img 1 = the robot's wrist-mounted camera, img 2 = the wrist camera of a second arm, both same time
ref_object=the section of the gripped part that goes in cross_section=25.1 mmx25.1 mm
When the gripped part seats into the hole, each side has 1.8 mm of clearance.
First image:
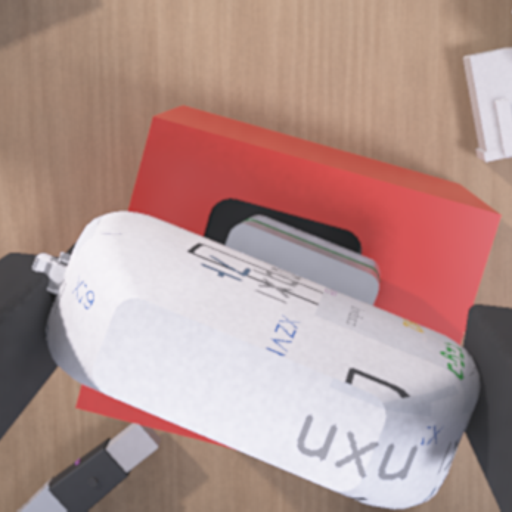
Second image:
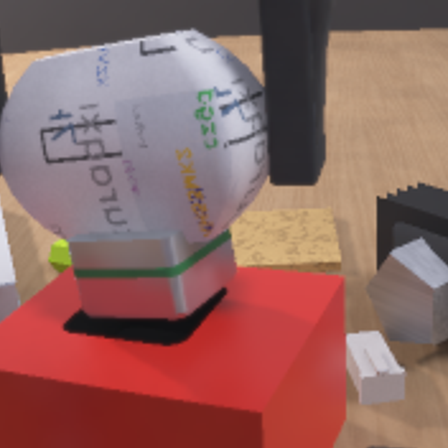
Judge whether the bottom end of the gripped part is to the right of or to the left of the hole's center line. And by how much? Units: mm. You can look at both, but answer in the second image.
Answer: 3.6 mm right
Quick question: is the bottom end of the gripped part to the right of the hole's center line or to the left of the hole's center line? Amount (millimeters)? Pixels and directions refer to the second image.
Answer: 3.6 mm right
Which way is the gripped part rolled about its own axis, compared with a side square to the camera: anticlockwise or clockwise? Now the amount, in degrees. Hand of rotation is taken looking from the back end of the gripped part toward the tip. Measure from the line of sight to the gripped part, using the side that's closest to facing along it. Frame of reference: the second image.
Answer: 35° clockwise
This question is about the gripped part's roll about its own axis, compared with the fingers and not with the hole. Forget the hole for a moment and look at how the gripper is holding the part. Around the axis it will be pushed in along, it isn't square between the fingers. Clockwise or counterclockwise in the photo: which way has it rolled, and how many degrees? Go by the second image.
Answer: clockwise, 14 degrees
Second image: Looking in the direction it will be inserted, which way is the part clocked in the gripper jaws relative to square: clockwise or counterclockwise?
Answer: Clockwise
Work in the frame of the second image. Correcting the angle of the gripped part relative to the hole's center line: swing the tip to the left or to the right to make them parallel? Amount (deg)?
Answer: 5° left
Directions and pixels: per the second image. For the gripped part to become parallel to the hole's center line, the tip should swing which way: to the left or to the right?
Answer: Left
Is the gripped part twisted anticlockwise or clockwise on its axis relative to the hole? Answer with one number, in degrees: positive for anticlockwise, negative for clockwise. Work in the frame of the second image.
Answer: -5
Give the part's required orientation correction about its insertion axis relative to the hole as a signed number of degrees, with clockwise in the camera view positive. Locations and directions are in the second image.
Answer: -5°
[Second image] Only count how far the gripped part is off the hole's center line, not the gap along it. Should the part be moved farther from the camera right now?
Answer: Yes
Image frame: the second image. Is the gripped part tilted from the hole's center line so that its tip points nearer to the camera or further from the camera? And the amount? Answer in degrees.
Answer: 7° nearer
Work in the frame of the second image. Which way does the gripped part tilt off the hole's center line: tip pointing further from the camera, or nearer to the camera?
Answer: Nearer
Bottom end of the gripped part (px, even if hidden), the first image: (292, 302)
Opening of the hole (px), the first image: (270, 288)
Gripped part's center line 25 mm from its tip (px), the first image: (272, 335)
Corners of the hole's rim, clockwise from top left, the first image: (215, 192), (367, 235), (323, 381), (173, 341)
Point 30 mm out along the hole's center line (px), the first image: (263, 345)
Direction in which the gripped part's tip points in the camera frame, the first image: [0.08, -0.02, 1.00]
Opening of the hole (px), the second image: (146, 307)
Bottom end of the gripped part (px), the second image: (162, 295)
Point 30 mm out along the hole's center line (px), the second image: (130, 172)
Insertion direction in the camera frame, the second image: [0.08, 0.90, 0.42]
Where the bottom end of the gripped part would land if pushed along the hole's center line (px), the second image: (164, 310)
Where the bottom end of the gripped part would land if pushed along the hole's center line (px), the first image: (292, 296)
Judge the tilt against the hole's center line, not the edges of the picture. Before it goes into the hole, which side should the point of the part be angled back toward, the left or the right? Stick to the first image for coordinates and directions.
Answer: It should be angled back toward the left.
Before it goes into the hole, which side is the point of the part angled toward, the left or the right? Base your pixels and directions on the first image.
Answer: It's angled toward the right.
